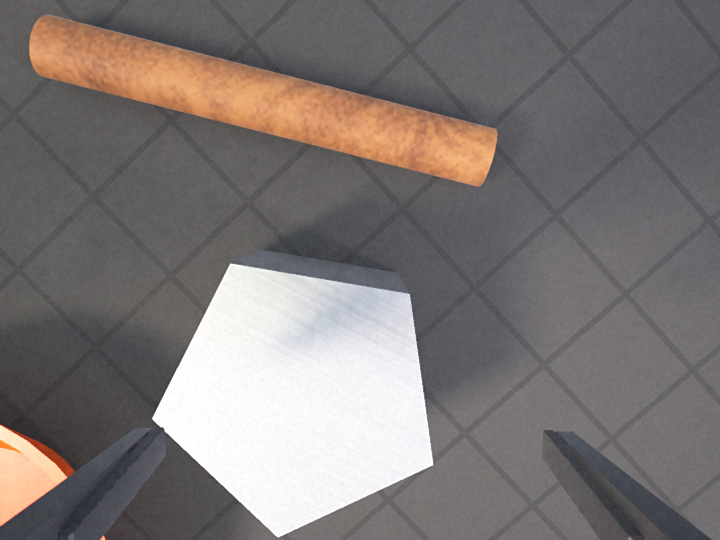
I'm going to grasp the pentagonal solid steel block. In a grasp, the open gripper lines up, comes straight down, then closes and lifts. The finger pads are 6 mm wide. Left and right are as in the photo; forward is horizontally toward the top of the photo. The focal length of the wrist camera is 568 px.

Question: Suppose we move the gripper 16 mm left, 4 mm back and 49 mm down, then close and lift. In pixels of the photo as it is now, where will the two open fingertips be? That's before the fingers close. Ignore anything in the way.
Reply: (169, 384) and (433, 386)

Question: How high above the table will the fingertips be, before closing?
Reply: 23 mm

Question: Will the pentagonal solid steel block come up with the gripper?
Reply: Yes.
